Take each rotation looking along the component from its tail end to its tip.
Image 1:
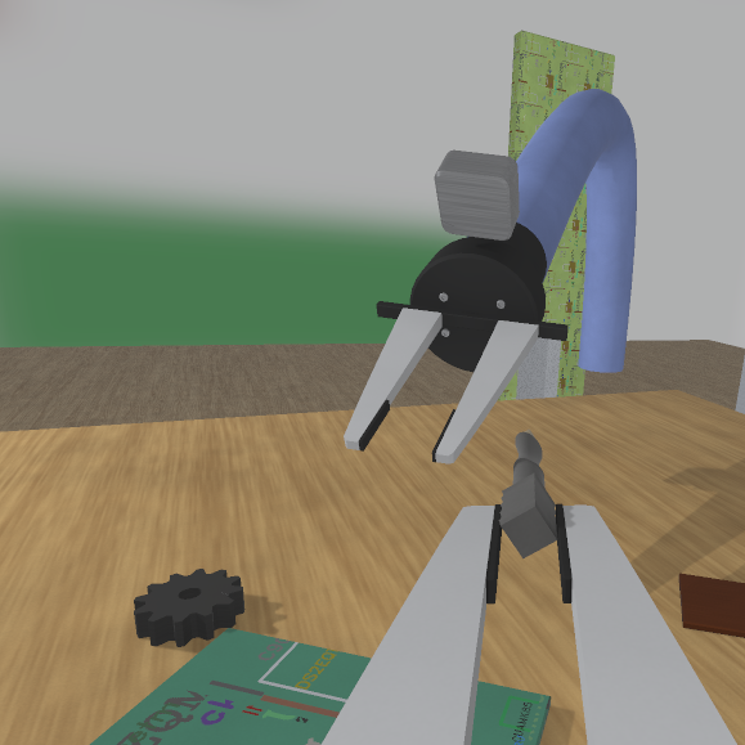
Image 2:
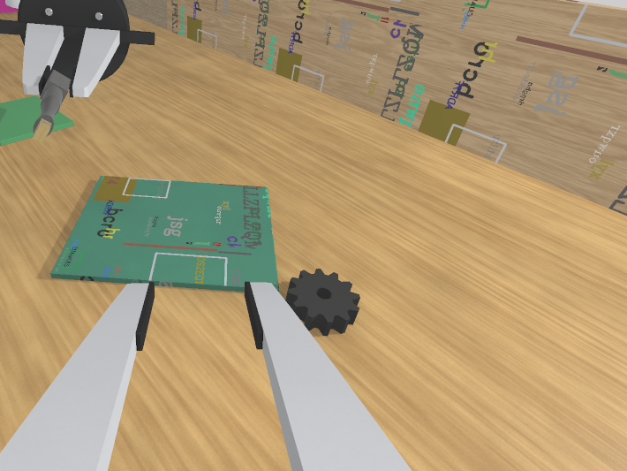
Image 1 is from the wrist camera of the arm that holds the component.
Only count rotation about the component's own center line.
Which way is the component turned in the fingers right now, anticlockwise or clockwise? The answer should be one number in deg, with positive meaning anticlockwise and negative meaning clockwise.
31.0
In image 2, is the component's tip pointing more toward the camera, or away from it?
toward
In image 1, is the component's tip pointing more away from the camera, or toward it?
away
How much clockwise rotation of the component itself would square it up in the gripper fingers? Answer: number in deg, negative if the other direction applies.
31.0
